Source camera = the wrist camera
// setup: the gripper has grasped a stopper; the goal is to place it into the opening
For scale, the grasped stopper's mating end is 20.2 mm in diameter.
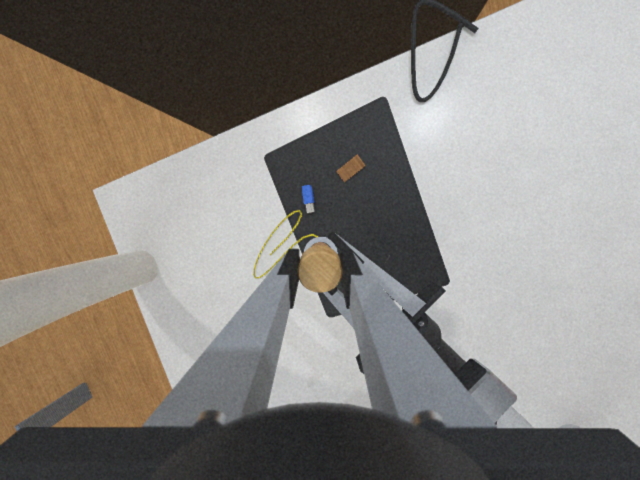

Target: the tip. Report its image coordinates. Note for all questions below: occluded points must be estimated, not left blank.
(319, 252)
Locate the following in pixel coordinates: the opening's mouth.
(320, 253)
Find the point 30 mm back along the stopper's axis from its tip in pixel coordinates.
(319, 267)
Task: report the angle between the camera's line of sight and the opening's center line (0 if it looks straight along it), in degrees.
4°
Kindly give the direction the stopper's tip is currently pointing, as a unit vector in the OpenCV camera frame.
[0.00, -0.27, 0.96]
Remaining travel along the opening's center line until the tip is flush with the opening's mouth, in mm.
Hard to tell from nearly end-on: about 10 to 29 mm. A look from the side would settle it.
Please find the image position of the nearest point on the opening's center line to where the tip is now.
(319, 254)
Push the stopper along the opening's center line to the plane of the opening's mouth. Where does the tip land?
(320, 251)
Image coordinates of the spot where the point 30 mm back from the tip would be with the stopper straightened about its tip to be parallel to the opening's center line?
(317, 254)
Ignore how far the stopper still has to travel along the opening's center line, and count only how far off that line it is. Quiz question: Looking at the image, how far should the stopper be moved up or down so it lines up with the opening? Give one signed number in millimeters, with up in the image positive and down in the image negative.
-2 mm
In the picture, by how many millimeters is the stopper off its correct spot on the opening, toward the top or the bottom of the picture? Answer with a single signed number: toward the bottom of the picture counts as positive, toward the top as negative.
-2 mm
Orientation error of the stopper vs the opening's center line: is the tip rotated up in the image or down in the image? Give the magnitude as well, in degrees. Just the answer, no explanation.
Up, 17°
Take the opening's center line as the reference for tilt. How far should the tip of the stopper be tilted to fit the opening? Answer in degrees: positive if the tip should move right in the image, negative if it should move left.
+3°
